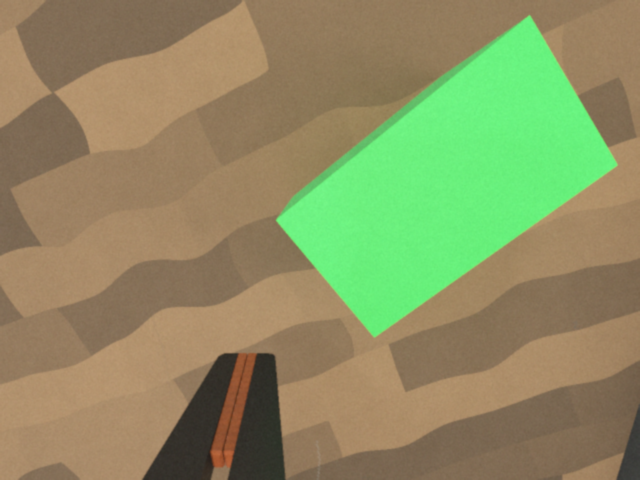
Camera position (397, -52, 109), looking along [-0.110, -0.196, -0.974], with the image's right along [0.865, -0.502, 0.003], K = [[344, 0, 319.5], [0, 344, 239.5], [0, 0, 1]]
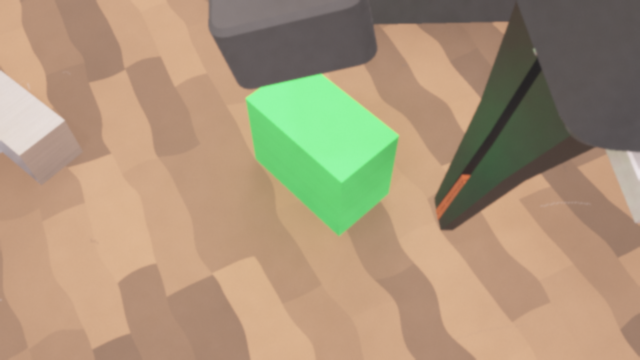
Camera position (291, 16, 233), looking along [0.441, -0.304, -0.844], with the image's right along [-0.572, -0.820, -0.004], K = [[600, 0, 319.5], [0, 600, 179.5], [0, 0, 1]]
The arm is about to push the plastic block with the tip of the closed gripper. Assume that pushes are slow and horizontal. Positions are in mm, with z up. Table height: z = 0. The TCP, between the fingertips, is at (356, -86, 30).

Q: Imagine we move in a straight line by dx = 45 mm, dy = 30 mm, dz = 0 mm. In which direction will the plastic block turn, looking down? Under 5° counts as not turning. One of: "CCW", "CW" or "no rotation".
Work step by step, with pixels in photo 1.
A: The push goes from (248, 358) to (345, 161).
In photo 1, it goes mostly up.
The center of mass is at (413, 184). Projected to the push's height, it's at (422, 187).
The push's line passes left of the center of mass.
Pushing up, left of the center of mass, turns it clockwise.
Answer: CW
